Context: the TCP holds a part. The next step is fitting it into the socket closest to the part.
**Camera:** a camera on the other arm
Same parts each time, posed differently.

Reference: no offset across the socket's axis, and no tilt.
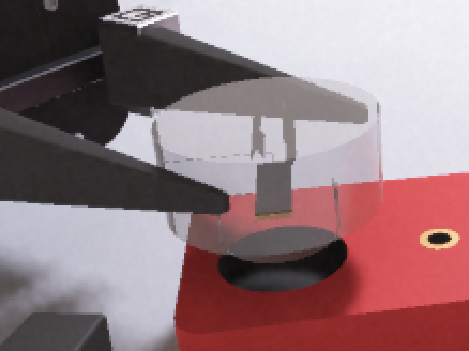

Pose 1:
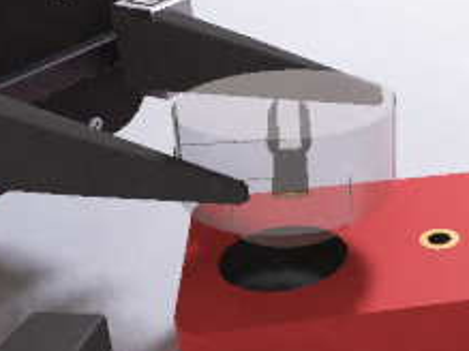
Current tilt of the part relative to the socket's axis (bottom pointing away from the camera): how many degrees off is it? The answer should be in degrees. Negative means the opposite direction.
-2.8

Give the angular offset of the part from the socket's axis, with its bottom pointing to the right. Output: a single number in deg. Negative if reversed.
-2.2
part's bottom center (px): (293, 221)
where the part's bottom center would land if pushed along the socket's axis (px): (296, 251)

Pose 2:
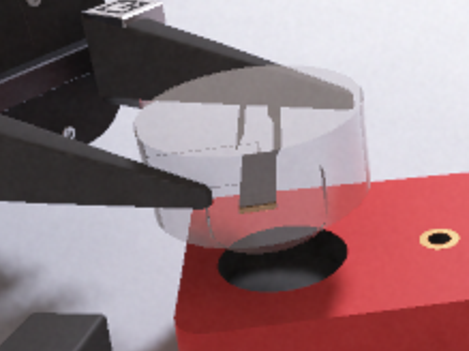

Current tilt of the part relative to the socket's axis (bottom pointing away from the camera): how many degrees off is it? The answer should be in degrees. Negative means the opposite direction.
+1.4

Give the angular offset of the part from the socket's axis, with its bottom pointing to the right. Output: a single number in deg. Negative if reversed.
+2.7
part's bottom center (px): (270, 222)
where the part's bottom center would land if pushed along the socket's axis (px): (274, 254)

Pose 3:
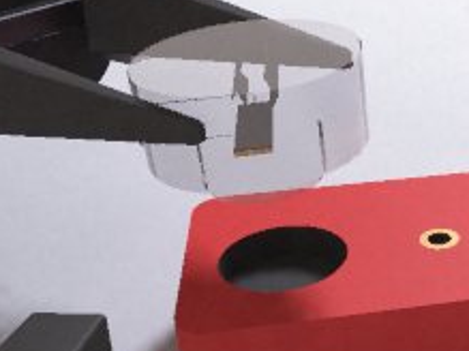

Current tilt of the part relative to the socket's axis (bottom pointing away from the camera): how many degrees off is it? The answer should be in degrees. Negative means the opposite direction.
+0.3

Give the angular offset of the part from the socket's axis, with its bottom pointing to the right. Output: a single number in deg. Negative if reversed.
+2.2
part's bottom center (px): (266, 176)
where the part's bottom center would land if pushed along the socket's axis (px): (275, 254)

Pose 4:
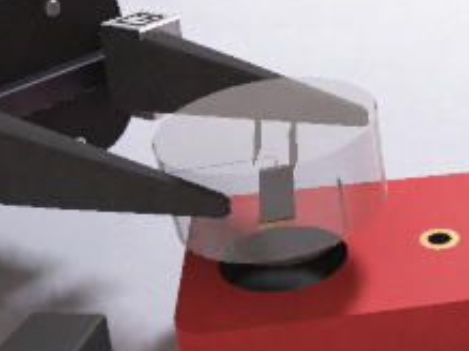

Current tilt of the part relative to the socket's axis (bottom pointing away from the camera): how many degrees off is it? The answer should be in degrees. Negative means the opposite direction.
+1.7

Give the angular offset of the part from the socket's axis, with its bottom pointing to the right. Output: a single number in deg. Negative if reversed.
+4.5
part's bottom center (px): (289, 234)
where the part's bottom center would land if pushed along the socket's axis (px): (291, 251)
